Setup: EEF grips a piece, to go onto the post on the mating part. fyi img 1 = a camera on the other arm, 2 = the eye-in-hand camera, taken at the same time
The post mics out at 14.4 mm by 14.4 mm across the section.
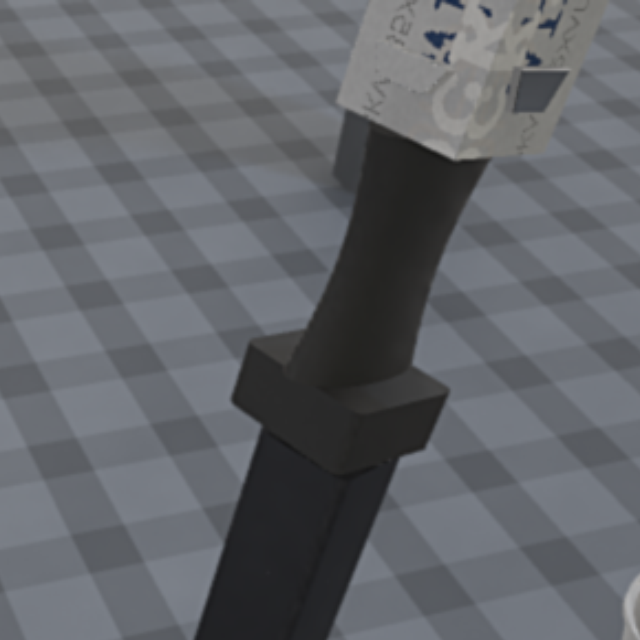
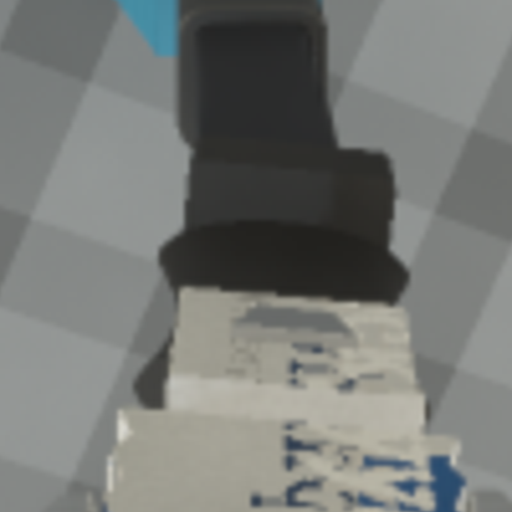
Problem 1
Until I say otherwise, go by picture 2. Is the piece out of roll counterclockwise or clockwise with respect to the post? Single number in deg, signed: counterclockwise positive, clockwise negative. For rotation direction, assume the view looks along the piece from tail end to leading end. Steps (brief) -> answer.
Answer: Across its leading end, its midline runs from (184, 227) to (382, 246)
Matched to the post, that would run from (184, 237) to (382, 236)
So it's rolled about 6° clockwise
=> -6
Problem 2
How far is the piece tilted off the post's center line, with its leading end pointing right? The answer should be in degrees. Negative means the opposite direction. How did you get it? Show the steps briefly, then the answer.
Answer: Leading end at (283, 237)
50 mm back along its center line: (282, 460)
If it were straight, that would be at (315, 458)
The difference has a component of 33.2 px left
At about 13.72 px/mm, that's 33.2 / 13.72 = 2.4 mm
Its tail end leans asin(2.4 / 50) = 3° that way, so its leading end points right
=> +3
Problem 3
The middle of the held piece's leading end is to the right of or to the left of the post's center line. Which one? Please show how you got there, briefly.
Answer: Leading end at (283, 237), post at (270, 223)
Gap along the axis ≈ 2.1 mm
Pushed straight on, it lands at (282, 230)
Its miss has a component of 10.7 px right
Scale that way ≈ 10.3 px/mm
Offset = 10.7 / 10.3 = 1.0 mm
=> Right
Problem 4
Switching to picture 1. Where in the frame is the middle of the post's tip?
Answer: (332, 439)
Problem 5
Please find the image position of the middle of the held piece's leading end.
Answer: (327, 425)
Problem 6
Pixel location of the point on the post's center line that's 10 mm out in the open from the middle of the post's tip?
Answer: (356, 372)
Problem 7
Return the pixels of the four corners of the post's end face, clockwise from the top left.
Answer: (255, 427), (320, 399), (407, 451), (345, 483)
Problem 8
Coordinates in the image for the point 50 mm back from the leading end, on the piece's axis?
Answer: (479, 24)
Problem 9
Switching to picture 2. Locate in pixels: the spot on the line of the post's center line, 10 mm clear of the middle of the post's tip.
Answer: (275, 257)
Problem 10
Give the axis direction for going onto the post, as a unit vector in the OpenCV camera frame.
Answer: [-0.06, -0.21, 0.98]
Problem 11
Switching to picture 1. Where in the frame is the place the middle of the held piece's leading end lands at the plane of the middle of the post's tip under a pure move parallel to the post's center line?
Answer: (322, 439)
